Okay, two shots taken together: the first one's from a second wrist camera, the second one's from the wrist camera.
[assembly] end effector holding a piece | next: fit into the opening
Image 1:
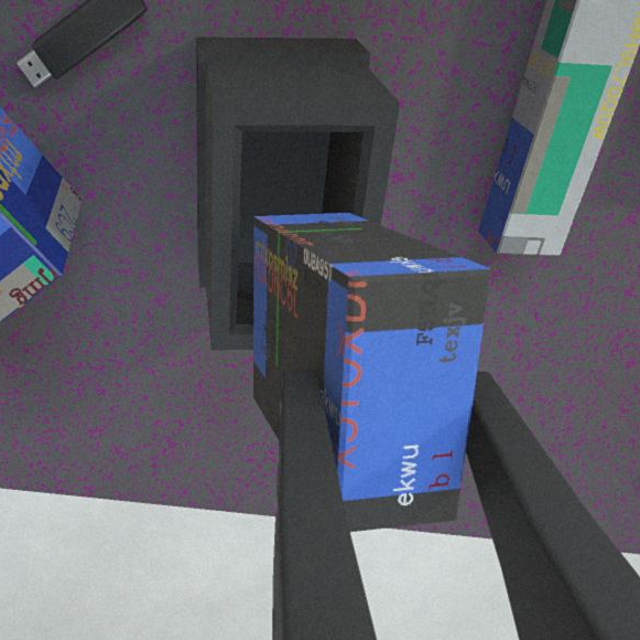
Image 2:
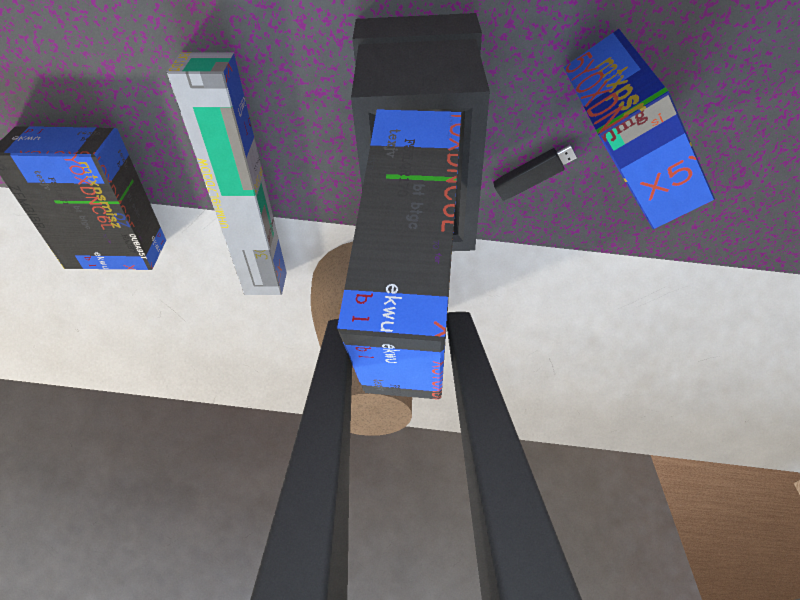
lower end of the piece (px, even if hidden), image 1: (298, 308)
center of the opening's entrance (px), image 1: (295, 239)
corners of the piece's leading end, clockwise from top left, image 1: (256, 219), (344, 216), (335, 387), (255, 393)
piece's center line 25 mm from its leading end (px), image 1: (328, 336)
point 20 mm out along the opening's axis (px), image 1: (307, 275)
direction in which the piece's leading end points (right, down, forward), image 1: [-0.18, -0.40, 0.90]
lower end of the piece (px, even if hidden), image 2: (420, 166)
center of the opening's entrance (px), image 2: (421, 184)
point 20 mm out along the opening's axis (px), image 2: (423, 219)
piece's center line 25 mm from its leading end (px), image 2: (413, 230)
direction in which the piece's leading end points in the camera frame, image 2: [0.11, -0.89, 0.45]
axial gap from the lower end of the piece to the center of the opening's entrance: 10 mm
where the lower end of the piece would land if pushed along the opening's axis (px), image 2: (419, 149)
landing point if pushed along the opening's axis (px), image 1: (292, 289)

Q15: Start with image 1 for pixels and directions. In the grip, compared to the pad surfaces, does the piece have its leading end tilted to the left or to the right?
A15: left

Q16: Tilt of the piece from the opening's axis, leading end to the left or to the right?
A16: left

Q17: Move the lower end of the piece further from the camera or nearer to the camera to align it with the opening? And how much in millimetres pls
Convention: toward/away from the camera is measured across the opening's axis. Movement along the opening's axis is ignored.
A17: 13 mm nearer

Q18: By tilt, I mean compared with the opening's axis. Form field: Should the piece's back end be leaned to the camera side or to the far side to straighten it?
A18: The back end should be leaned 12° to the far side.

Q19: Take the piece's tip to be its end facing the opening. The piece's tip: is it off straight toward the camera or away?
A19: Away, by 12°.
